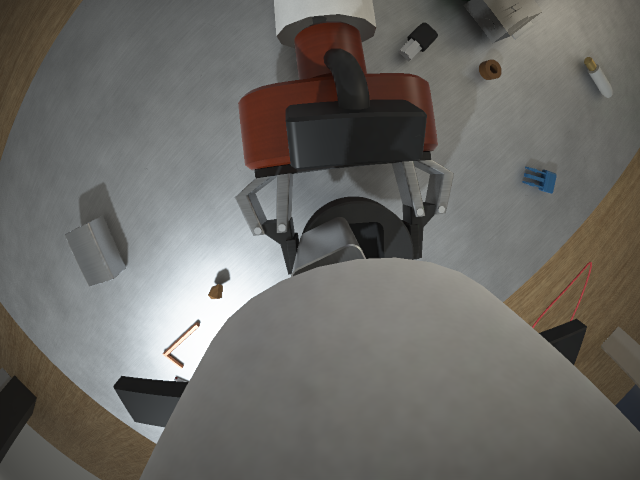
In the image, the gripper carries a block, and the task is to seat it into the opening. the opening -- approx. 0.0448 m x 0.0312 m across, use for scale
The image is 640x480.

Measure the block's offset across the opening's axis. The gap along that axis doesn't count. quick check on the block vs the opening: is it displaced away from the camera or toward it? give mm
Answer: toward the camera, 7 mm
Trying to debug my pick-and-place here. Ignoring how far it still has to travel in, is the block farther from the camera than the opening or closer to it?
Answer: Closer
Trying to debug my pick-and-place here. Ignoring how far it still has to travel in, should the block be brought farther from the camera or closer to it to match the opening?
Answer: Farther
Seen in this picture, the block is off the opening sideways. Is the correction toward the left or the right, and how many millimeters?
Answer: Toward the right, 12 mm
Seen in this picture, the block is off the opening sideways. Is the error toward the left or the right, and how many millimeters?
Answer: Toward the left, 12 mm
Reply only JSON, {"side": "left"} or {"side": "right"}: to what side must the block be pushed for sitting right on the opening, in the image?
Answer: {"side": "right"}
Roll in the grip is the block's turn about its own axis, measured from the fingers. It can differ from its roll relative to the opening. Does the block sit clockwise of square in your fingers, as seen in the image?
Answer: No
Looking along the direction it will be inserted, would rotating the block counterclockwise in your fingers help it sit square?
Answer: No
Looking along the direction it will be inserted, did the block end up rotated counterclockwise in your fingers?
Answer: Yes
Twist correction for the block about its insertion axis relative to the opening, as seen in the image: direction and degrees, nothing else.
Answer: clockwise 22.0°
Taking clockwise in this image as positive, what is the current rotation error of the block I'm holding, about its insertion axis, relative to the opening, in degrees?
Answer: -22.0°
